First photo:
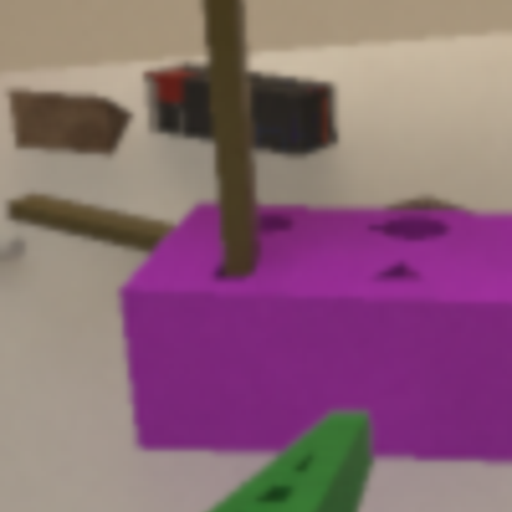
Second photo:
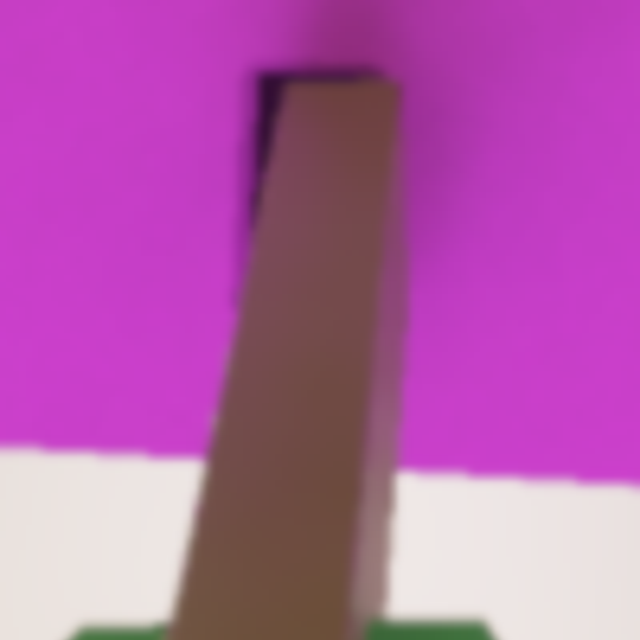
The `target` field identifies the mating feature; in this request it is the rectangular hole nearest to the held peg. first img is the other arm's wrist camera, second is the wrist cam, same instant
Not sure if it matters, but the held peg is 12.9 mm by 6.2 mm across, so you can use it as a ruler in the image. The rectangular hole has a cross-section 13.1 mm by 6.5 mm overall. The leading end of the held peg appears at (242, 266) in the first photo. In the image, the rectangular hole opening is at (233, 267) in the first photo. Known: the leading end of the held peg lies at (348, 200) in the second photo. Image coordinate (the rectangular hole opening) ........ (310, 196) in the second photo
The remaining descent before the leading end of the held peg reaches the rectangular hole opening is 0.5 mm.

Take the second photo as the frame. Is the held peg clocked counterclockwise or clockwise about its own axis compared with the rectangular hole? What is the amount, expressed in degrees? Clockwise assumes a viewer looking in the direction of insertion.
Counterclockwise, 5°

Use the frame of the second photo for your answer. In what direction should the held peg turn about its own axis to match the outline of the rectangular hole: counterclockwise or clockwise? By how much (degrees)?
Clockwise, 5°

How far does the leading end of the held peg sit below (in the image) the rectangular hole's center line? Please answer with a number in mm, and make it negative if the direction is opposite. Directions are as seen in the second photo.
0.1
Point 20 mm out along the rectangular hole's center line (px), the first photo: (227, 180)
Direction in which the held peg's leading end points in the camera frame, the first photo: [-0.02, 0.91, 0.41]
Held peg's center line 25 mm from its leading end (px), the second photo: (330, 331)
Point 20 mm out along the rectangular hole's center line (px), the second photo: (292, 298)
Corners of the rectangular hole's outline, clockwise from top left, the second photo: (255, 72), (377, 79), (364, 317), (245, 310)
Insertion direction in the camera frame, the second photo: [0.04, -0.31, 0.95]
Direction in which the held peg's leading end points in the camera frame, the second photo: [0.04, -0.31, 0.95]
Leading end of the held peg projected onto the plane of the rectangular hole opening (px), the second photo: (348, 198)
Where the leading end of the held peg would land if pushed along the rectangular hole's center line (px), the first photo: (243, 268)

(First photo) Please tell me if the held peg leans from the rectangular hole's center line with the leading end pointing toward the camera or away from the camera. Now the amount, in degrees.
0°

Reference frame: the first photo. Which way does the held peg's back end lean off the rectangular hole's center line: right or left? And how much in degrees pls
0°

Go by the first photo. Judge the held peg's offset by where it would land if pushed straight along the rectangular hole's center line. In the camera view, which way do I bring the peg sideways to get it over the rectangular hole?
To the left
